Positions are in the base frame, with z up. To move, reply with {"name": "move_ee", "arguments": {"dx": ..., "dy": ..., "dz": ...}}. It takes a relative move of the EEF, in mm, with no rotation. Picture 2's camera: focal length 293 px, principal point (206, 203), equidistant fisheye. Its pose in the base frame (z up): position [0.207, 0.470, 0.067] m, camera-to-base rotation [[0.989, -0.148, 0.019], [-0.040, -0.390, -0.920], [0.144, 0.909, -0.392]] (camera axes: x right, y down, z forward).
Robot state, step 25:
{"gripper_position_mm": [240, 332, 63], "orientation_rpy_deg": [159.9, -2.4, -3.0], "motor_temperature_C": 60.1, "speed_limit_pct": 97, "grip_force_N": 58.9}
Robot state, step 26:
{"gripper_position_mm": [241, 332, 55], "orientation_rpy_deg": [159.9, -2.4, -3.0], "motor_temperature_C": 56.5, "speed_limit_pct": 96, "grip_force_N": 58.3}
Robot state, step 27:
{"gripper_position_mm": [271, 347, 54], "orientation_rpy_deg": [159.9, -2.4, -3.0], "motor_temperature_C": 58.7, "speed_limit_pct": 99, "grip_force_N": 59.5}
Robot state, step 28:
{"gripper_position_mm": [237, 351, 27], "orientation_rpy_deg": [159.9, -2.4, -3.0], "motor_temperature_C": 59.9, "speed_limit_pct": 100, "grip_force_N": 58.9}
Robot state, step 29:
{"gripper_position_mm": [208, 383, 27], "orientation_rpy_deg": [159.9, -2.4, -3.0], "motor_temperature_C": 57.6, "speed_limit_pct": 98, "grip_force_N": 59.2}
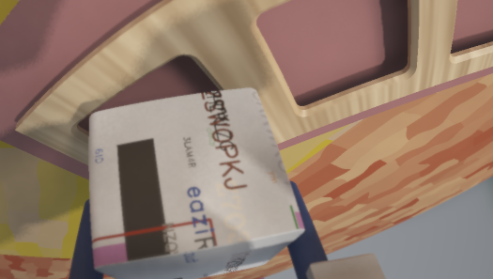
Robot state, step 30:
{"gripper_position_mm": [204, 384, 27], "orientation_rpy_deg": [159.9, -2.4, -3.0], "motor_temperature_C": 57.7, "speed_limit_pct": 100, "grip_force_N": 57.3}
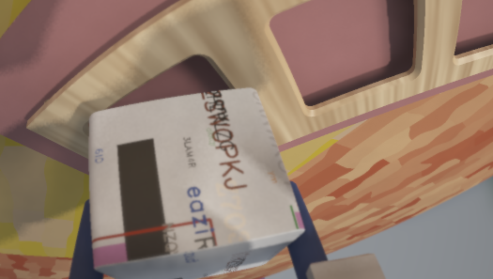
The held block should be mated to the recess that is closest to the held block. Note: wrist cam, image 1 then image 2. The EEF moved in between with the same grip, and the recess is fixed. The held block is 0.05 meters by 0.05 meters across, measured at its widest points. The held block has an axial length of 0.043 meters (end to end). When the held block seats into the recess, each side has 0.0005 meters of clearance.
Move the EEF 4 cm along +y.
{"name": "move_ee", "arguments": {"dx": 0, "dy": 40, "dz": 0}}
